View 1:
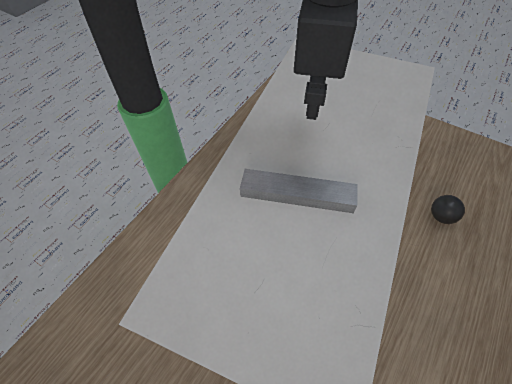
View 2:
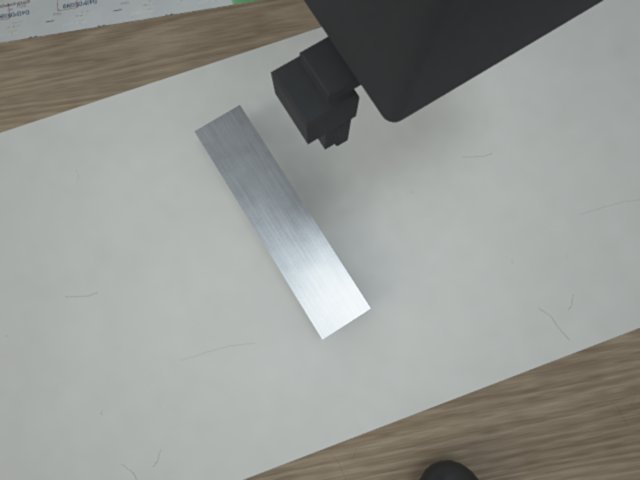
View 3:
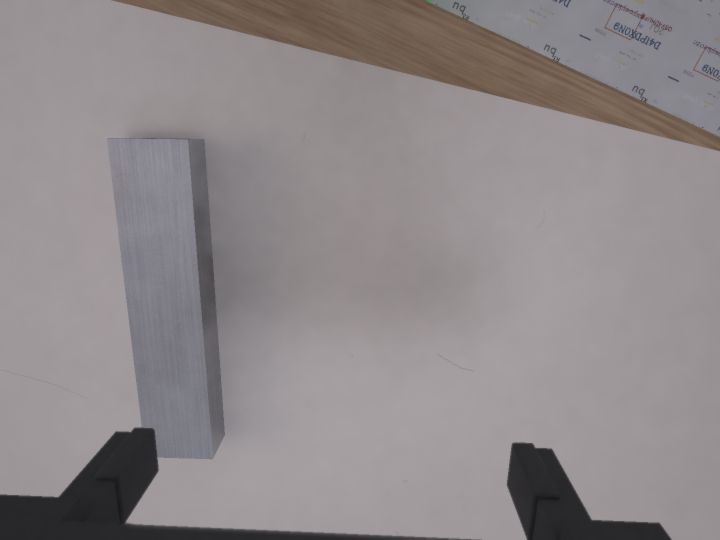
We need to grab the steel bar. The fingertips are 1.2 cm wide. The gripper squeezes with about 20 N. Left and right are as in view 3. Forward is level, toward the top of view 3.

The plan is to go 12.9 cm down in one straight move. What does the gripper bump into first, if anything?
The table
